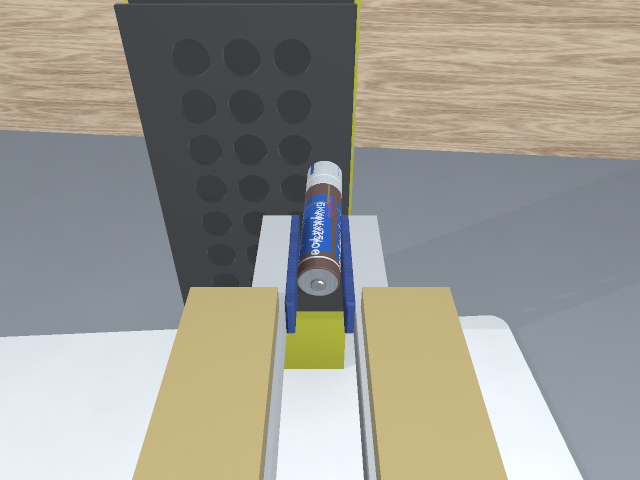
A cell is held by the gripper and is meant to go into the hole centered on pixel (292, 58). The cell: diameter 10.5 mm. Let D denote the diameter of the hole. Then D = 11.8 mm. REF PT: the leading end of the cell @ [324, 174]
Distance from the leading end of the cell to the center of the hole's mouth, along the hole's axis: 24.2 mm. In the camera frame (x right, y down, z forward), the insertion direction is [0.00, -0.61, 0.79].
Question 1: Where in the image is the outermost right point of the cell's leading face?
[341, 175]

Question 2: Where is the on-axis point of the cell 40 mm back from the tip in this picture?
[319, 270]

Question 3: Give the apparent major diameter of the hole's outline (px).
39 px

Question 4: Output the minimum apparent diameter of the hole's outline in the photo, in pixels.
37 px

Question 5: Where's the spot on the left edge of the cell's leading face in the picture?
[308, 173]

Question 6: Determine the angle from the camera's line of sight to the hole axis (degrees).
18°

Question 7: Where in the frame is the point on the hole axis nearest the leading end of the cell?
[288, 87]

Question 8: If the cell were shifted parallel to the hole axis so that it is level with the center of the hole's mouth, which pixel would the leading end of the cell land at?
[324, 139]

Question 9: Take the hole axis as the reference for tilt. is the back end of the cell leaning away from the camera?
yes

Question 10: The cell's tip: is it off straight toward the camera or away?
Toward, by 6°.

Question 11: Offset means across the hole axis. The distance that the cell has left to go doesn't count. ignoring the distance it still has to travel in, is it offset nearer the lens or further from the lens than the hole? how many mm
further from the lens, 26.4 mm

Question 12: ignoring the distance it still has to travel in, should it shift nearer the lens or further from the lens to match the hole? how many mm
nearer the lens, 26.4 mm

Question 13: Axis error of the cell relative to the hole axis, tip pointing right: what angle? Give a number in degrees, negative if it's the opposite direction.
2

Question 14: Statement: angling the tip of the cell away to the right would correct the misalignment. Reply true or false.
false
